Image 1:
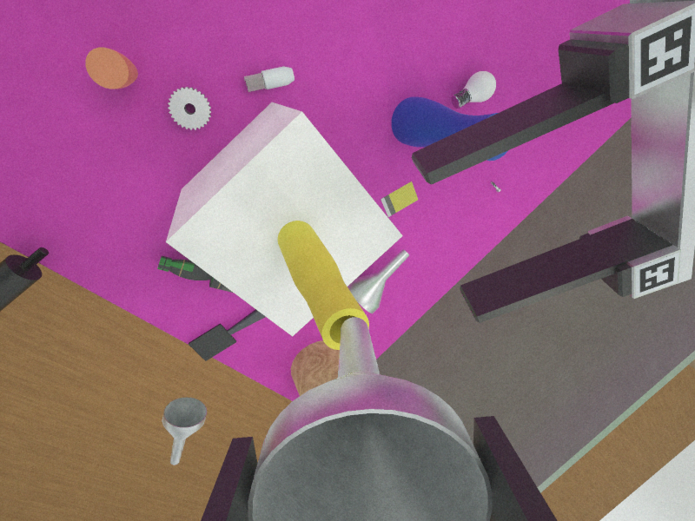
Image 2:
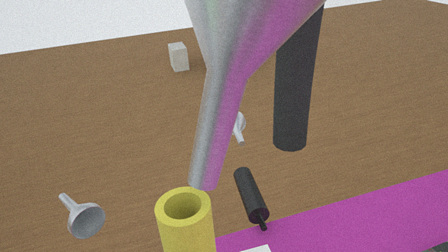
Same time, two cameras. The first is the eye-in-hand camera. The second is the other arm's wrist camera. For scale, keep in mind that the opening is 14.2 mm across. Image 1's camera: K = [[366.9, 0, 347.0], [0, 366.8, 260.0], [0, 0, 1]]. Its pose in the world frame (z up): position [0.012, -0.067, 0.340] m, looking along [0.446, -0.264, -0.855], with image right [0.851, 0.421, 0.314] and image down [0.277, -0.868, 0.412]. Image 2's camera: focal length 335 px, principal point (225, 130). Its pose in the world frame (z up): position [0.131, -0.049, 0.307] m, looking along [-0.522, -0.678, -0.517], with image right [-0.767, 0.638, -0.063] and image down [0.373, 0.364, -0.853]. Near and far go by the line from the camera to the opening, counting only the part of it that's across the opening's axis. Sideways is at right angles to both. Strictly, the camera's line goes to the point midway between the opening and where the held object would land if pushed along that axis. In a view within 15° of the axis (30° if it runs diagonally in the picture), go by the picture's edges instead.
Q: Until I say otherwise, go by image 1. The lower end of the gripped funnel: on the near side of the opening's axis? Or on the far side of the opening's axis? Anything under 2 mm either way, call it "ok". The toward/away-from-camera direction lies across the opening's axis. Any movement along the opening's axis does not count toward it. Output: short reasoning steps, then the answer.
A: Image 1: tip at (354, 329), opening at (345, 329)
Image 2: tip at (202, 182), opening at (182, 205)
Let g be the gap along the axis, d the offset away from image 1's camera, and s the offset to the right in image 1
s ≈ 3.0 mm
In image 1 it looks 1.6 mm out along the axis: 0.64 g + 0.76 d - 0.01 s = 1.6
In image 2 it looks 7.8 mm across the axis (right is positive): -0.97 d - 0.23 s = 7.8
Solving: g = 12.9 mm, d = -8.8 mm
Answer: Near side

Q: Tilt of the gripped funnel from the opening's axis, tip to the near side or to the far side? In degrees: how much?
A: 17° to the far side

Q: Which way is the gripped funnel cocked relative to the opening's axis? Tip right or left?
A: Right
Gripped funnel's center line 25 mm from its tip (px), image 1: (357, 365)
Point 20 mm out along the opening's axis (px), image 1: (362, 360)
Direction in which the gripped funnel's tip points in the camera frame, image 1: [-0.02, -0.26, 0.97]
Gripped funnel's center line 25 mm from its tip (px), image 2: (218, 114)
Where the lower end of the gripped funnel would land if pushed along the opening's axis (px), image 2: (205, 210)
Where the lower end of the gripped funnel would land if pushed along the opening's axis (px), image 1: (344, 311)

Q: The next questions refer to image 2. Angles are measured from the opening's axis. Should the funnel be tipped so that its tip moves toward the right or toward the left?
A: Its tip should move toward the right.

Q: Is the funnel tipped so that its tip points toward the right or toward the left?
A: Its tip points toward the left.

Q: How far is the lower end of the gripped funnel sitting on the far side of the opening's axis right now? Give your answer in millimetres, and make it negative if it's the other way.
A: -4.6

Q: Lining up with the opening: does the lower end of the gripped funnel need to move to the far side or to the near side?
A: Far side
